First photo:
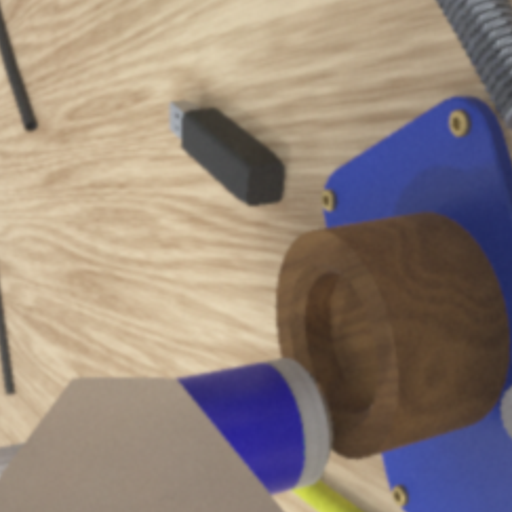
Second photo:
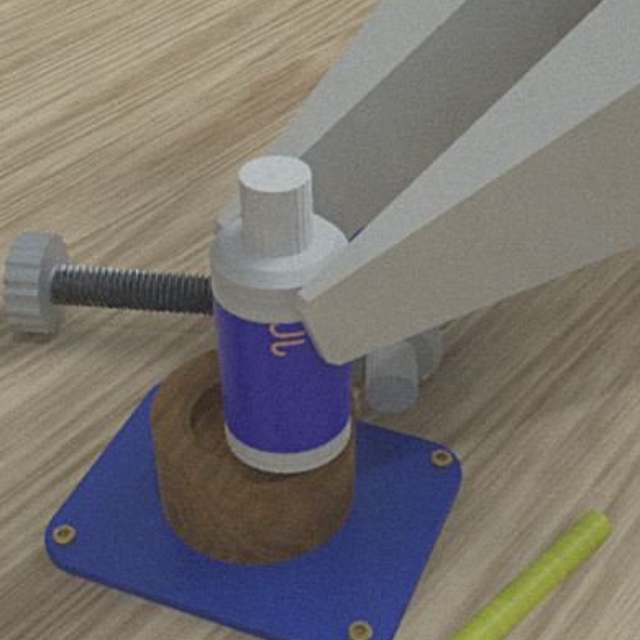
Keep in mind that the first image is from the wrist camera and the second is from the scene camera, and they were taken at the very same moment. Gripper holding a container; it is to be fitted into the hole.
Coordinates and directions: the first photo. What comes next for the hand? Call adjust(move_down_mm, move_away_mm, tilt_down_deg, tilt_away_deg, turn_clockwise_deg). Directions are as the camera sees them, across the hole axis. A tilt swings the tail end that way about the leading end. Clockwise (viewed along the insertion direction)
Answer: adjust(-11.2, -8.5, 2, 2, 0)
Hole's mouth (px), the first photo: [330, 346]
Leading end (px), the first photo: [303, 419]
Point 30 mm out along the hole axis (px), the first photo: [167, 383]
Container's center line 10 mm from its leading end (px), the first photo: [253, 431]
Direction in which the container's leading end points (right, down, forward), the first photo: [0.92, -0.14, 0.38]
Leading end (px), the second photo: [288, 437]
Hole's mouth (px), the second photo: [253, 408]
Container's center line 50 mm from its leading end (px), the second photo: [276, 204]
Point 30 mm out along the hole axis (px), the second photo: [245, 286]
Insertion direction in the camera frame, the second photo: [-0.01, 0.75, 0.66]
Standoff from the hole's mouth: 4.1 mm
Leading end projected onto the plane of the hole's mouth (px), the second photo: [289, 453]
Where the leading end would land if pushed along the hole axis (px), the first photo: [323, 414]
